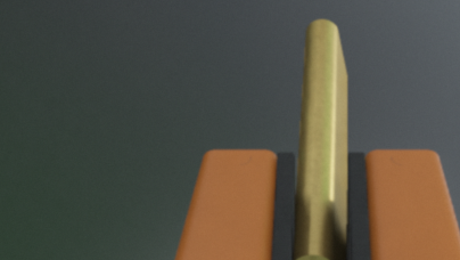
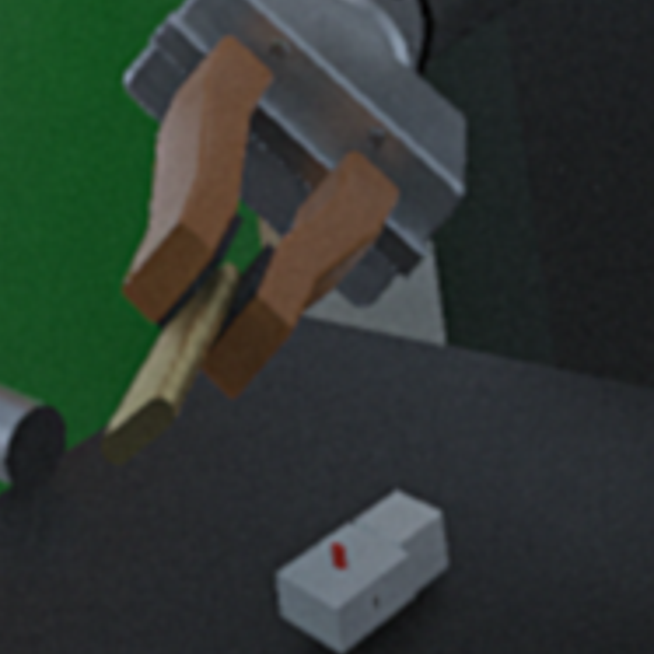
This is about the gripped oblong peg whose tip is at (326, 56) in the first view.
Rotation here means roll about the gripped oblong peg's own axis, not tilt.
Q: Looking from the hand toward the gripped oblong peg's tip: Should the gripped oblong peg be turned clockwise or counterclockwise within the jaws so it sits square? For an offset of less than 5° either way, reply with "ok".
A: Clockwise
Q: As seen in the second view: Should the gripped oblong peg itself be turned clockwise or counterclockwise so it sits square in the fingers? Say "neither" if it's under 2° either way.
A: Counterclockwise
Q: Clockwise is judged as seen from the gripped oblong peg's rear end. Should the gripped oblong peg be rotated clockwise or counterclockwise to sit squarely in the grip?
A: Clockwise
